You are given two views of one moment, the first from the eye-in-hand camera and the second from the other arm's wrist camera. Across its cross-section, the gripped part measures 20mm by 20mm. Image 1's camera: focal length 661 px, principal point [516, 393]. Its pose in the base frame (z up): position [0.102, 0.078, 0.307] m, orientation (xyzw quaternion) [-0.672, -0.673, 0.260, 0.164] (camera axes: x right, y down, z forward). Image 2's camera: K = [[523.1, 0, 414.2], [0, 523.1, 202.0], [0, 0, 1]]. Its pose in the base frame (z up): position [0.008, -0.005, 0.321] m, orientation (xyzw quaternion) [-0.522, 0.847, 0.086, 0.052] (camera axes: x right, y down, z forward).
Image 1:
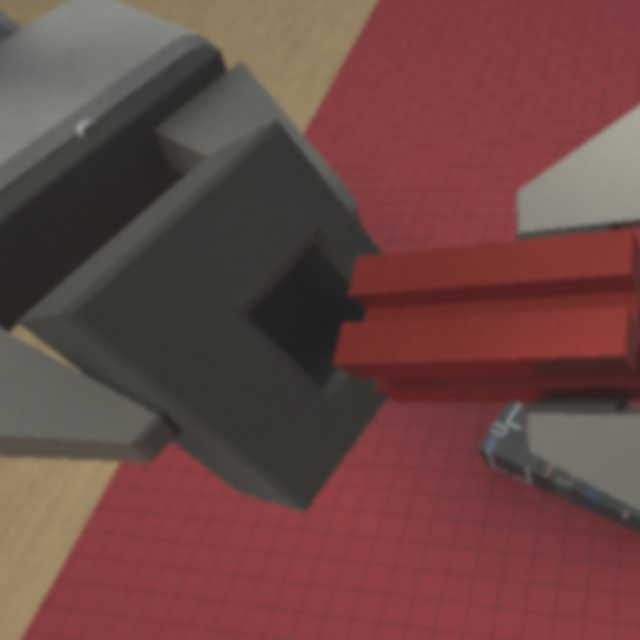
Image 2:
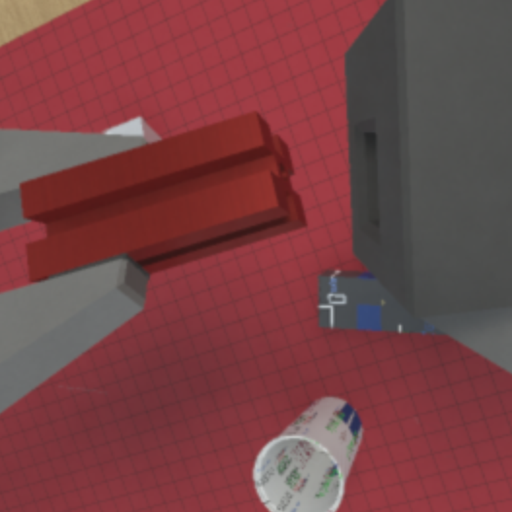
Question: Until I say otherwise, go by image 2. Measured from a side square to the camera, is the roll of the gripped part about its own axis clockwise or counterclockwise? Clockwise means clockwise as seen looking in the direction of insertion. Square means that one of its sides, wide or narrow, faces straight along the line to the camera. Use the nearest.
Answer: counterclockwise
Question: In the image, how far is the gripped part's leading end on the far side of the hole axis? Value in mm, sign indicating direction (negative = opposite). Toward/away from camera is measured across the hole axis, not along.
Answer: 3.3
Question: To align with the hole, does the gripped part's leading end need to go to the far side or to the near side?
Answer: near side
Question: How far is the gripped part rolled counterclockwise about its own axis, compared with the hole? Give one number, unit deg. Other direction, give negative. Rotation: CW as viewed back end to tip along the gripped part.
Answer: 22
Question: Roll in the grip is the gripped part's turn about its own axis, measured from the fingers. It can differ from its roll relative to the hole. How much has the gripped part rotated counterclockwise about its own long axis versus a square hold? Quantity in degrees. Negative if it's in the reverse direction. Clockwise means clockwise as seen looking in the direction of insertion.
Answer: -26
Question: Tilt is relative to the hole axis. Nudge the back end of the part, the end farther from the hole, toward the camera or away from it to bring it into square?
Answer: Toward the camera
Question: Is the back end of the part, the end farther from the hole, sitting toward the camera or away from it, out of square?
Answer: Away from it
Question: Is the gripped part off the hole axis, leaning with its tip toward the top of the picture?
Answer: yes
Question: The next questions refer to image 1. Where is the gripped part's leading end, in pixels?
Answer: [377, 333]
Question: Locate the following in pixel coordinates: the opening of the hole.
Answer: [323, 316]
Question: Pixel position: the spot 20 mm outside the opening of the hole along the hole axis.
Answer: [383, 310]
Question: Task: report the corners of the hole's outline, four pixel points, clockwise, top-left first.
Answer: [319, 242], [383, 317], [326, 388], [252, 315]
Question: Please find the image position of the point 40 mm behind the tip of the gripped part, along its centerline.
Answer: [589, 322]
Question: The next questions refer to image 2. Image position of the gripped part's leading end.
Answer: [283, 172]
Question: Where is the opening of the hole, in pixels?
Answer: [365, 179]
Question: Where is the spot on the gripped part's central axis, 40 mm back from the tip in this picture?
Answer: [101, 228]
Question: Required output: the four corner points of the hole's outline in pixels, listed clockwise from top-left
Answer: [355, 132], [373, 127], [377, 233], [359, 221]
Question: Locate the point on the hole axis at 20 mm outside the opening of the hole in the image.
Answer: [268, 183]
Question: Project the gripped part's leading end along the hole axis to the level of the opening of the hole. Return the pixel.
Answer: [362, 169]
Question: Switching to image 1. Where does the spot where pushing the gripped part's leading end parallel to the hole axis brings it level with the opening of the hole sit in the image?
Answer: [328, 335]
